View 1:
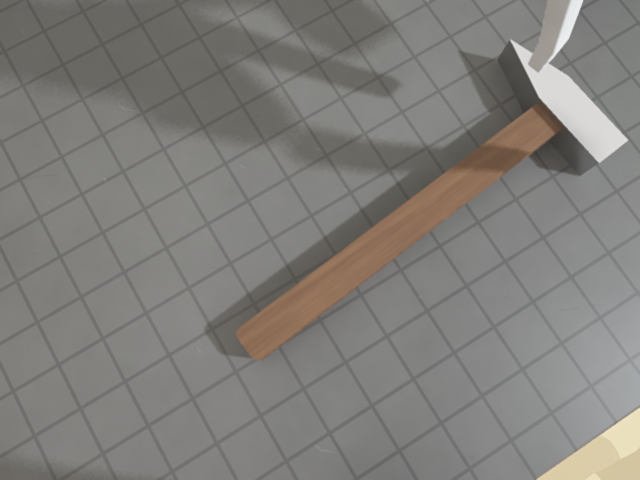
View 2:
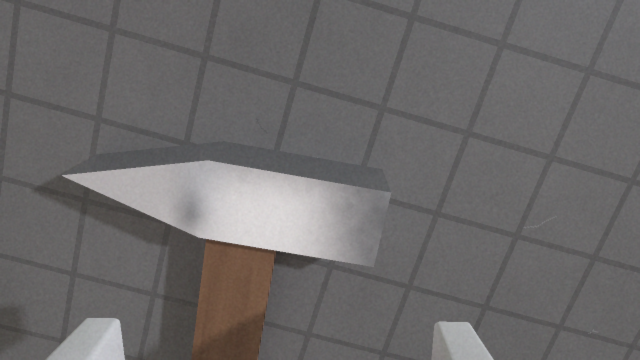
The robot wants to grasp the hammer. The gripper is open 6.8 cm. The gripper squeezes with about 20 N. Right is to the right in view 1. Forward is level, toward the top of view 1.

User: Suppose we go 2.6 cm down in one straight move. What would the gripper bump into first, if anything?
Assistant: Nothing
